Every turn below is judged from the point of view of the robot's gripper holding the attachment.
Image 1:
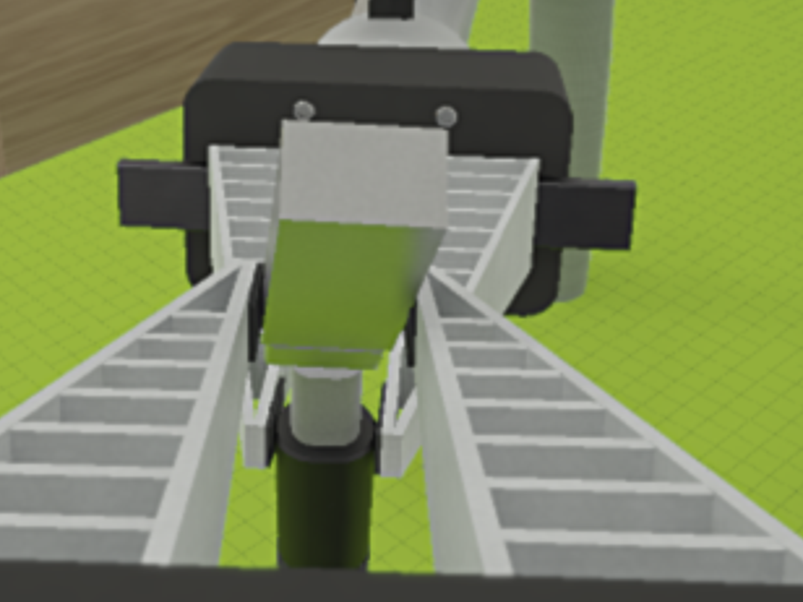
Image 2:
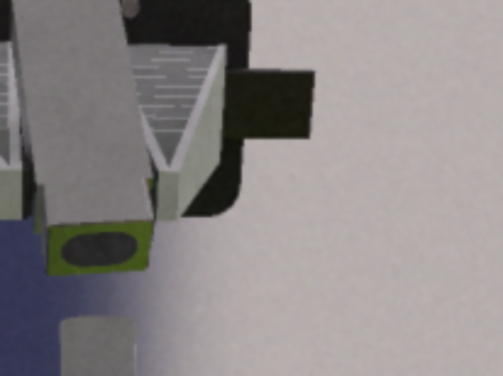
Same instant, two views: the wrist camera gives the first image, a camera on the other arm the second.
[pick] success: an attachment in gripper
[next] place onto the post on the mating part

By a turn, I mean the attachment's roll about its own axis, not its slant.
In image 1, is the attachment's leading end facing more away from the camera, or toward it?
away
